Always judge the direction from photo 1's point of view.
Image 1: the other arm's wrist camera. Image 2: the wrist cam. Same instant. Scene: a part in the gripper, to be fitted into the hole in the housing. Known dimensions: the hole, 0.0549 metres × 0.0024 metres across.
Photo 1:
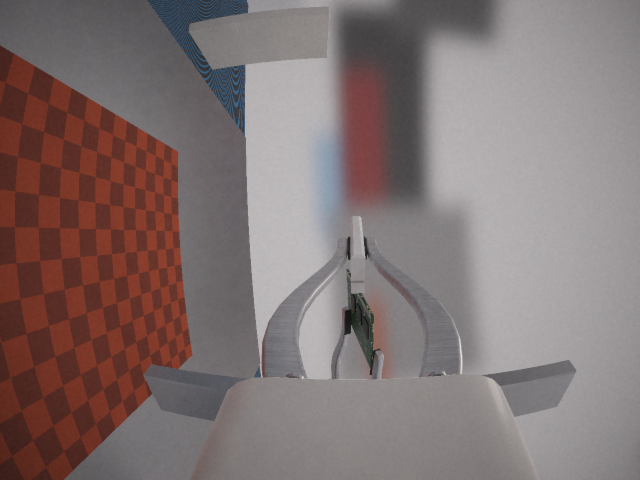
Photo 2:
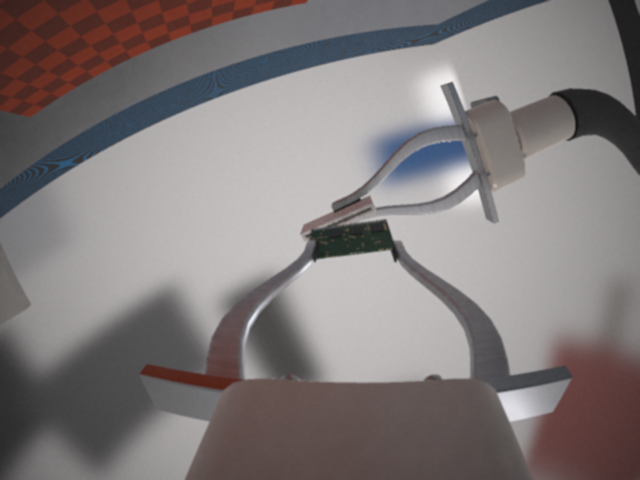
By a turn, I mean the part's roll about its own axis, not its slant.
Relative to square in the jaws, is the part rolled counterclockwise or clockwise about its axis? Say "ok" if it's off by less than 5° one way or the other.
Clockwise
